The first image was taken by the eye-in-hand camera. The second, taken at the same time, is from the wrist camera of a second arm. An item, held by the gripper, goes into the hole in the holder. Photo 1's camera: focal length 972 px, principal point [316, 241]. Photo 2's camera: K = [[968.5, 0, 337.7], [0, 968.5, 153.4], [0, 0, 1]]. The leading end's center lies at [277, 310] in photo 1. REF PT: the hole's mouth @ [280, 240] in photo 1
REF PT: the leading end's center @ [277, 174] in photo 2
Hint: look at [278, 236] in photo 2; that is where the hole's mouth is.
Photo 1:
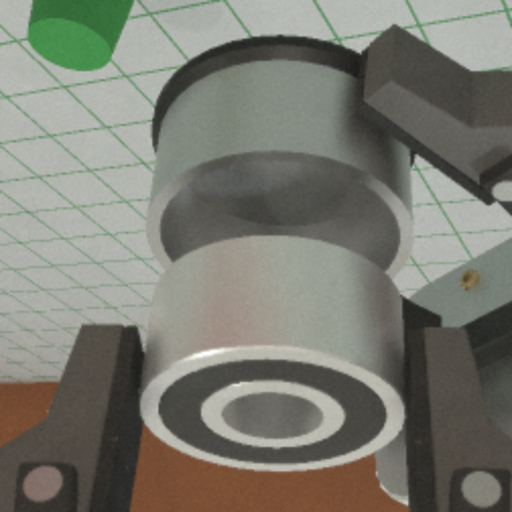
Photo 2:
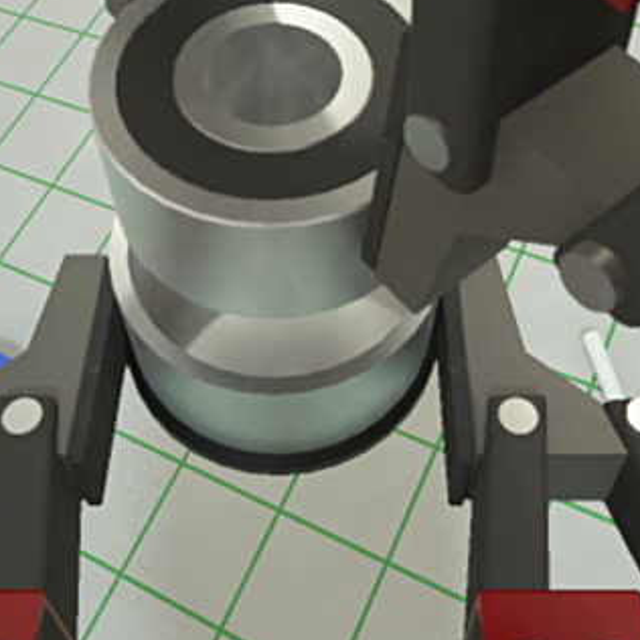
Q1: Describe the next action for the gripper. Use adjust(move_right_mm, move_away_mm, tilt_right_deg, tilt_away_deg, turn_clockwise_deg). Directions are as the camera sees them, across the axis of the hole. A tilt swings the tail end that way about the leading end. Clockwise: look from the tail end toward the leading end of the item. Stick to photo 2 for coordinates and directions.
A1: adjust(-0.3, 0.0, 0, 0, 0)
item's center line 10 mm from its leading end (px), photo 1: [275, 369]
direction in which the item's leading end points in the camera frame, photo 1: [0.02, -0.80, 0.60]
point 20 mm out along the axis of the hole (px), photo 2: [273, 138]
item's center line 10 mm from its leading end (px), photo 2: [275, 119]
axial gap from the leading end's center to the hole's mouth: 13.3 mm
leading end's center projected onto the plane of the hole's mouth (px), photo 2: [281, 236]
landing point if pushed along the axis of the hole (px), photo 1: [281, 239]
